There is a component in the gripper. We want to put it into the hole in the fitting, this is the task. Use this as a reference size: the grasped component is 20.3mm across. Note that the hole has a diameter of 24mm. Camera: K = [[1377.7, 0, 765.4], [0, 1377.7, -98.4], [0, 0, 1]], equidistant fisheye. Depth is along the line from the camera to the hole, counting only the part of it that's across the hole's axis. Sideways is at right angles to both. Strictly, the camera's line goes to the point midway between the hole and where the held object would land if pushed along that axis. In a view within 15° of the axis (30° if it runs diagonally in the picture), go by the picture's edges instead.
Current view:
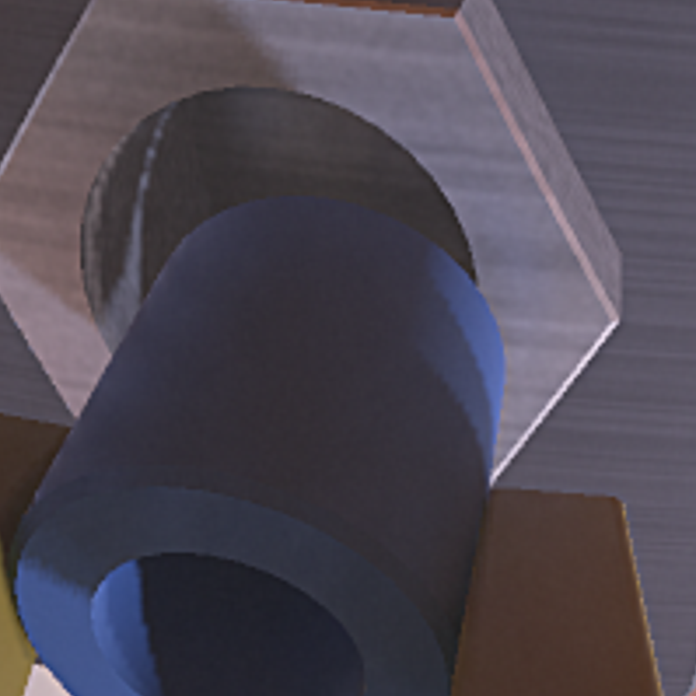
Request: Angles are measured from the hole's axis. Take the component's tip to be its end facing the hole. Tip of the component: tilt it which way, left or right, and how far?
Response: 3° to the right
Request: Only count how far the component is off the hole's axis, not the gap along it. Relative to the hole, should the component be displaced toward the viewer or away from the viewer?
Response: Toward the viewer
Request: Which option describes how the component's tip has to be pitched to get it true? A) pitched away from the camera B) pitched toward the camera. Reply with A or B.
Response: A
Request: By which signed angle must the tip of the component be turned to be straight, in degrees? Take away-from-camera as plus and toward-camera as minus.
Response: +7°
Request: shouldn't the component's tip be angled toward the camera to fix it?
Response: no
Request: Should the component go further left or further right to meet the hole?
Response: left
